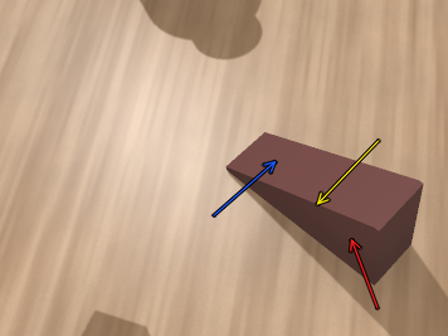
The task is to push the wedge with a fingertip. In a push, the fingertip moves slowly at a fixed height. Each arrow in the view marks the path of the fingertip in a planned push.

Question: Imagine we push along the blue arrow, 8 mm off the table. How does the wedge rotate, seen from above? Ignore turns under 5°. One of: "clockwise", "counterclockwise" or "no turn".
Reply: clockwise
